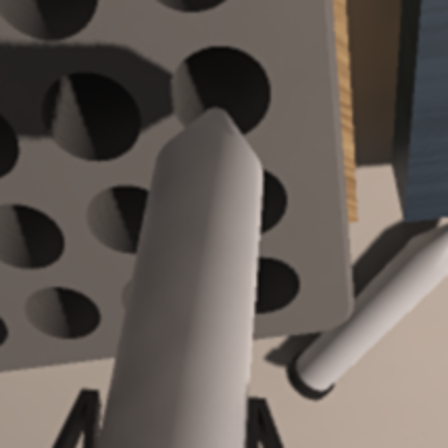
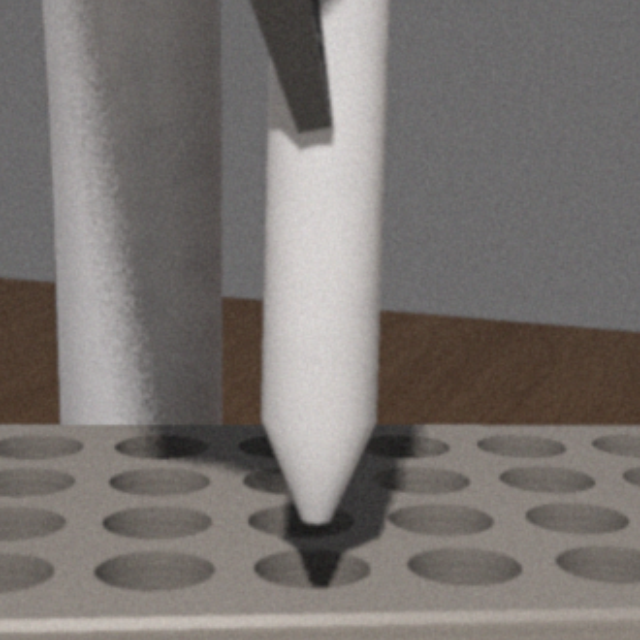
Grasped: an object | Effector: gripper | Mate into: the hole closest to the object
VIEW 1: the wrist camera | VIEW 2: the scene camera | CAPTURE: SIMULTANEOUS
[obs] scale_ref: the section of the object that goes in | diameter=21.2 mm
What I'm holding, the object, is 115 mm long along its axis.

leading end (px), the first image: [216, 119]
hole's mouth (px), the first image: [220, 95]
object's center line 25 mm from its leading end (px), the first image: [205, 197]
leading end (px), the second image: [316, 519]
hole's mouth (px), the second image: [312, 568]
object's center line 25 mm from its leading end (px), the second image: [319, 388]
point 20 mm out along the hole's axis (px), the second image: [314, 466]
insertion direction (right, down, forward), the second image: [-0.04, 0.97, 0.23]
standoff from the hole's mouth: 9.3 mm
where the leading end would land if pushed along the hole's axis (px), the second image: [315, 566]
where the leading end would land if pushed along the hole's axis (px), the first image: [216, 94]
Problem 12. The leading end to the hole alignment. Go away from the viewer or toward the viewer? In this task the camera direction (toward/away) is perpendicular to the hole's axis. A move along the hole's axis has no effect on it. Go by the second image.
toward
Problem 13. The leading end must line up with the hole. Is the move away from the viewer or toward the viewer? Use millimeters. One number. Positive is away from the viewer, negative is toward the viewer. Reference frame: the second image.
-0.8
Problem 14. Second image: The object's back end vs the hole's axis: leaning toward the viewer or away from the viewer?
away
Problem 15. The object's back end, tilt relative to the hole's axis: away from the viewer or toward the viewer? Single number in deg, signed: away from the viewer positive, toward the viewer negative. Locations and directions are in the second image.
4
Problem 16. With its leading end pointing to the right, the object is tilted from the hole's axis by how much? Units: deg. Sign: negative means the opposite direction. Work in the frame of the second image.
0
